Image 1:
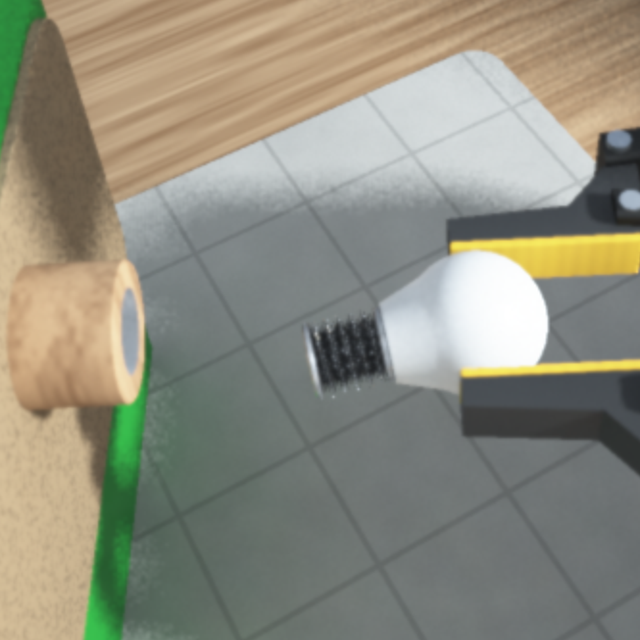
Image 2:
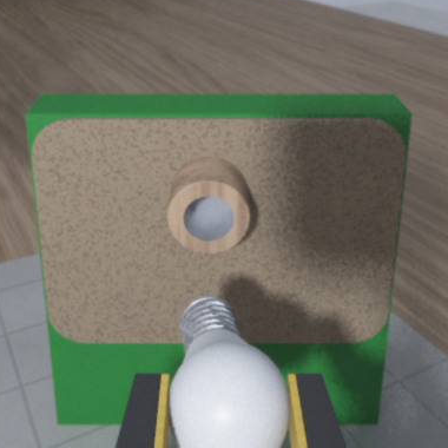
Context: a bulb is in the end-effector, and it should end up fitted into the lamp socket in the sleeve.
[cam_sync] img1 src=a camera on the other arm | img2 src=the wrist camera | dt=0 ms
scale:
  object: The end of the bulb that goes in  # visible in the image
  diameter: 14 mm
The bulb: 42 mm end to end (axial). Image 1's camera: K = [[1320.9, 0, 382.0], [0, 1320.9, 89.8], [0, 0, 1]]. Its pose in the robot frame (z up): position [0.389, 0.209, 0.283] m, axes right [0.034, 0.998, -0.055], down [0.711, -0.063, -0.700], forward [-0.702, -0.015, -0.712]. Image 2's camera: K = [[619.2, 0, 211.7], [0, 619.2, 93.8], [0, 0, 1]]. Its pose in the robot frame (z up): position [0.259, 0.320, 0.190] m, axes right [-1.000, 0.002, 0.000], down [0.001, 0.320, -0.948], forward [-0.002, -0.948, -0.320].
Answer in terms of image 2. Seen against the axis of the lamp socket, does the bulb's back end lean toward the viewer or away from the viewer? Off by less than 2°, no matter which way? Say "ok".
toward
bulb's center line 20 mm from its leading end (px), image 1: [420, 335]

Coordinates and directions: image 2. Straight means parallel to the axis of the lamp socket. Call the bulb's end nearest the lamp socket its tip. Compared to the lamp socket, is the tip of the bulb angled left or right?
Left.

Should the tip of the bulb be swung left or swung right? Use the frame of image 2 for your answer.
It should be swung right.
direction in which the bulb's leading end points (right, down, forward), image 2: [-0.16, -0.26, 0.95]
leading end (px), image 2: [207, 319]
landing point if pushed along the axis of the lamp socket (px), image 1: [143, 370]
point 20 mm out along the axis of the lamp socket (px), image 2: [208, 258]
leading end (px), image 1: [309, 360]
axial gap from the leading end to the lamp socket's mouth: 29 mm
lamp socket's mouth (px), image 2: [208, 218]
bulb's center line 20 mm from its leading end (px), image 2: [220, 373]
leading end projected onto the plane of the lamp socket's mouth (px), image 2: [207, 253]
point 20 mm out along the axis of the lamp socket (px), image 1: [248, 324]

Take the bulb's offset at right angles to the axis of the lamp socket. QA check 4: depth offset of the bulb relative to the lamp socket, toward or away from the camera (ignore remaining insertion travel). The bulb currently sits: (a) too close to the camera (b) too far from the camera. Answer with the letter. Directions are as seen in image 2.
b

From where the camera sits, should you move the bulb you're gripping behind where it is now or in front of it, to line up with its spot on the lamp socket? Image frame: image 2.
In front
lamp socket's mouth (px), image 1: [130, 330]
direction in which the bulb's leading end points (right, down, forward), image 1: [-0.98, 0.21, -0.05]

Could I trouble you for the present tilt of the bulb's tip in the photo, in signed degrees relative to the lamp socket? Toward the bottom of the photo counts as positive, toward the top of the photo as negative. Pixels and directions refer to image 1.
+9°

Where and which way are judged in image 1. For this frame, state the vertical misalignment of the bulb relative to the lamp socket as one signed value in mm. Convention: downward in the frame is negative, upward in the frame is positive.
-7 mm

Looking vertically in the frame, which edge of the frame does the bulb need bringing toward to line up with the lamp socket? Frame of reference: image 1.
The top edge
